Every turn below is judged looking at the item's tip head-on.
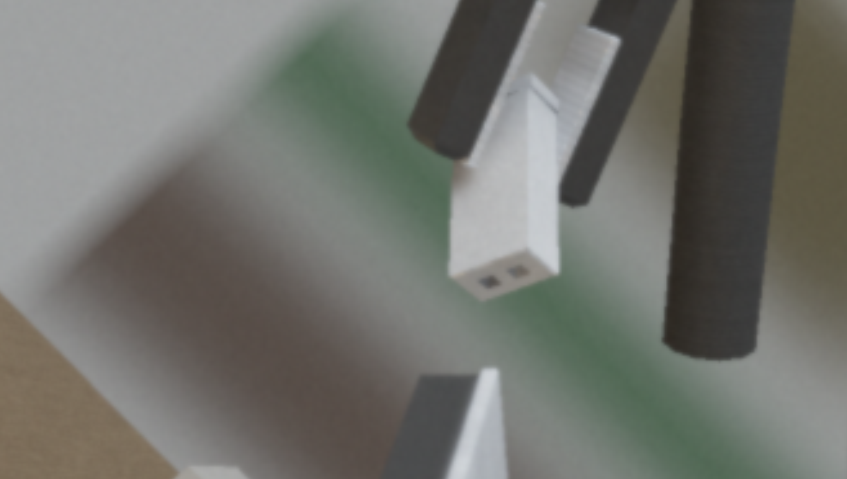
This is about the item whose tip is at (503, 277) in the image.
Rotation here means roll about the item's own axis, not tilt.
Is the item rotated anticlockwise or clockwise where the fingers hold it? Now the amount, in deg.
clockwise, 24°
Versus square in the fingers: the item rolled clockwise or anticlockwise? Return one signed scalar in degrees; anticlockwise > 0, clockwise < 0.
-24
